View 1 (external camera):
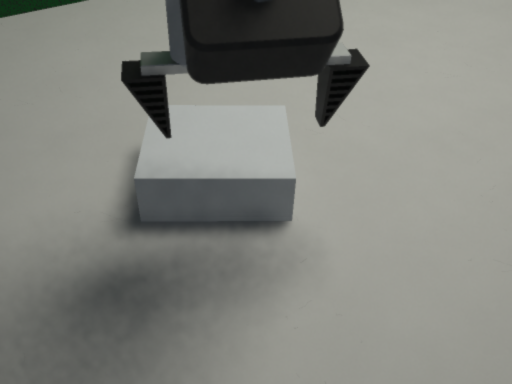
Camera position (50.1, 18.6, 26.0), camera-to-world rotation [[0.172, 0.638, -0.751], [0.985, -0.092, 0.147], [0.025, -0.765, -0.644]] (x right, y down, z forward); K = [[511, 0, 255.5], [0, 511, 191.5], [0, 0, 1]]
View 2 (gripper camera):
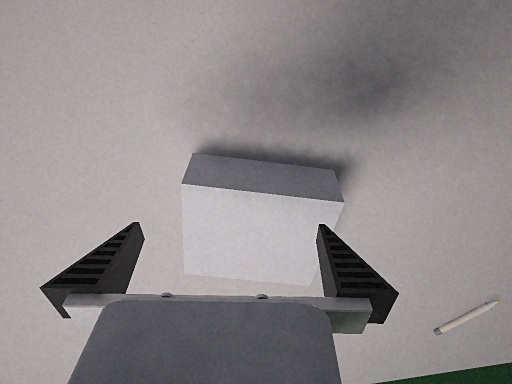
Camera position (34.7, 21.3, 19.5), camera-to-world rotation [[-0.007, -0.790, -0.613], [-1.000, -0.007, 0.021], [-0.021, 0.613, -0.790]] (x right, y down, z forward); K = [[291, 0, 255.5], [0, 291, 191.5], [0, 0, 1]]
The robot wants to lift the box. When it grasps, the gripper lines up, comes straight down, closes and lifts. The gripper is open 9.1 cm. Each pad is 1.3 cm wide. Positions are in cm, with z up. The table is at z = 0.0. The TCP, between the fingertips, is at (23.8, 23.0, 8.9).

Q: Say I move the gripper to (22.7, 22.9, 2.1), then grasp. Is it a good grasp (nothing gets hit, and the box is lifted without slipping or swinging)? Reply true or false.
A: false
